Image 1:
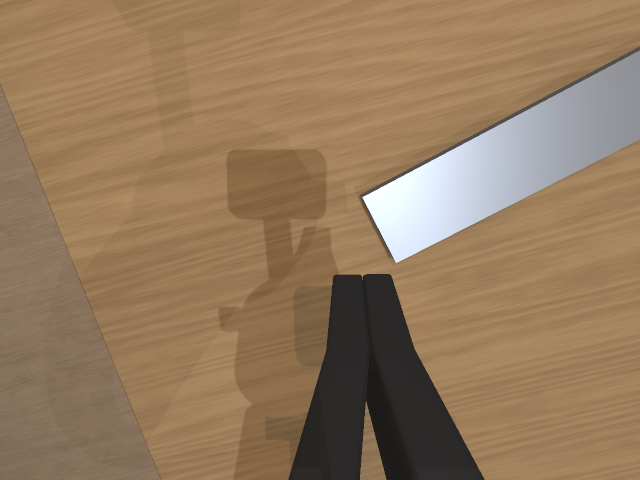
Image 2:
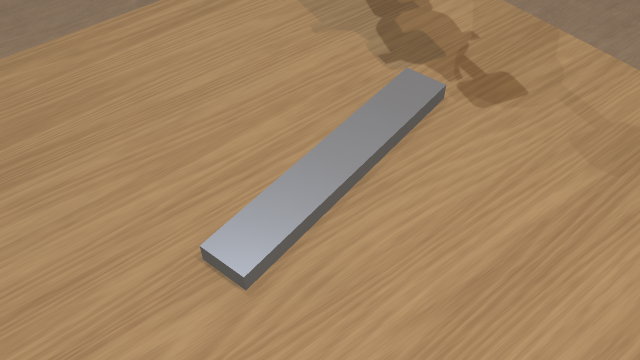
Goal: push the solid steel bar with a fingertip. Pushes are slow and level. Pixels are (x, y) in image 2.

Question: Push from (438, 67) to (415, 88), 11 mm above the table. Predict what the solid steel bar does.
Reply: It slides along with almost no turn.
